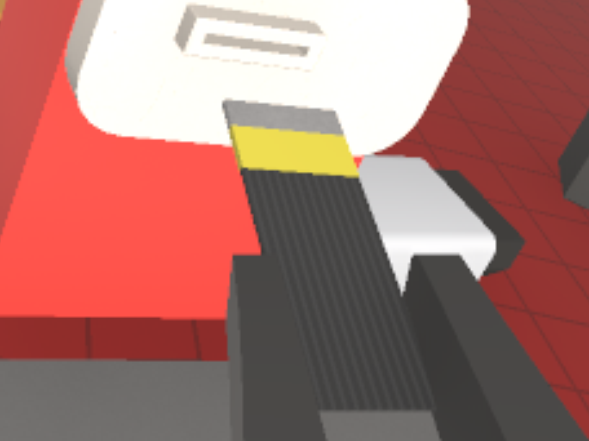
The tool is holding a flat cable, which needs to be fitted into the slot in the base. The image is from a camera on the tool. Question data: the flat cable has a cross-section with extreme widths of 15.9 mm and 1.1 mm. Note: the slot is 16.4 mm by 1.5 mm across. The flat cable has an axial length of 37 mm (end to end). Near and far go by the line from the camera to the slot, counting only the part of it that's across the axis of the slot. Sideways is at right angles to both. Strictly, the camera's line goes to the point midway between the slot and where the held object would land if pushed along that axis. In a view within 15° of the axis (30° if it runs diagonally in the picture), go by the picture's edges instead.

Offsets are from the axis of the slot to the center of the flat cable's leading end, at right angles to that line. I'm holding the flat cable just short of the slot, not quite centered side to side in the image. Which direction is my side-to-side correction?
Rightward.
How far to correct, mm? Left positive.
-2.5 mm
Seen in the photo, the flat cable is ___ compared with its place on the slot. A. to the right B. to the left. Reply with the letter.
B
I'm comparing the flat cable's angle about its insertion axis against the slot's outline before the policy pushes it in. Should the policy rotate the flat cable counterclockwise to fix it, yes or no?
No.
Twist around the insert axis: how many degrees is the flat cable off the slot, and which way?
4°, counterclockwise
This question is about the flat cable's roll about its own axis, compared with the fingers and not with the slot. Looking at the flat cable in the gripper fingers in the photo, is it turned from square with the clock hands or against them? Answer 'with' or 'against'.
with
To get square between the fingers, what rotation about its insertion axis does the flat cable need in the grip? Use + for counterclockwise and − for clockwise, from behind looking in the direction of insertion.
17°
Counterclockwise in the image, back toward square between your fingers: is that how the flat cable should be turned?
Yes
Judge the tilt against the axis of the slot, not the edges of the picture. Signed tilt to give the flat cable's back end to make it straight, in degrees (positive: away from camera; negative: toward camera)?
-9°
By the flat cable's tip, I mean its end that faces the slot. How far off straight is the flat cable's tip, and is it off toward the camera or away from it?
9°, toward the camera
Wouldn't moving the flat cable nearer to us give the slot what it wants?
Yes
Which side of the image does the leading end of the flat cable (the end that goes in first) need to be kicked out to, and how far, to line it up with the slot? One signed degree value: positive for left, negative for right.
15°
